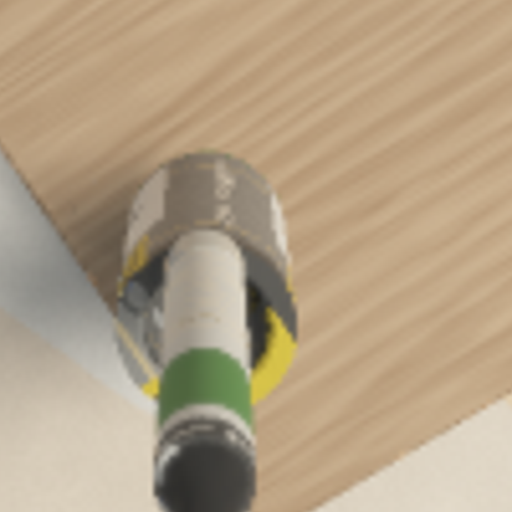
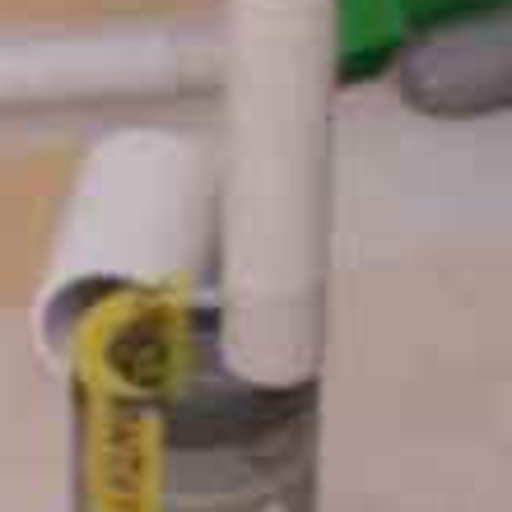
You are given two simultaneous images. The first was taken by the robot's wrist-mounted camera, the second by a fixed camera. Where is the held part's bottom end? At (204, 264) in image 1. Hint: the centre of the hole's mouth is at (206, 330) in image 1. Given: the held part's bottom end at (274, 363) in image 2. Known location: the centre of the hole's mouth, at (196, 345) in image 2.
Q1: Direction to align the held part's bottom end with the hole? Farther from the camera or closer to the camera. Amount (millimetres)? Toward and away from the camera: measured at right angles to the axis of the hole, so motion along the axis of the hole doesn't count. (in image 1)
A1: 8.8 mm farther
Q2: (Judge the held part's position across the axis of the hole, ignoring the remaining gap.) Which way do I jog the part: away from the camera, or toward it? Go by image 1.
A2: away
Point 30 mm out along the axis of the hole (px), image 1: (206, 403)
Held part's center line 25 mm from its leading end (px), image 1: (204, 319)
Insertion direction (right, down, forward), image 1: [0.00, -0.33, 0.94]
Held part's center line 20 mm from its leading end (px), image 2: (278, 171)
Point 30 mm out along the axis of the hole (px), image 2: (199, 56)
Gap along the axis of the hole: 1.6 mm
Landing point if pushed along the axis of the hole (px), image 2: (273, 378)
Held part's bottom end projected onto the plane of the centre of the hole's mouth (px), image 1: (204, 261)
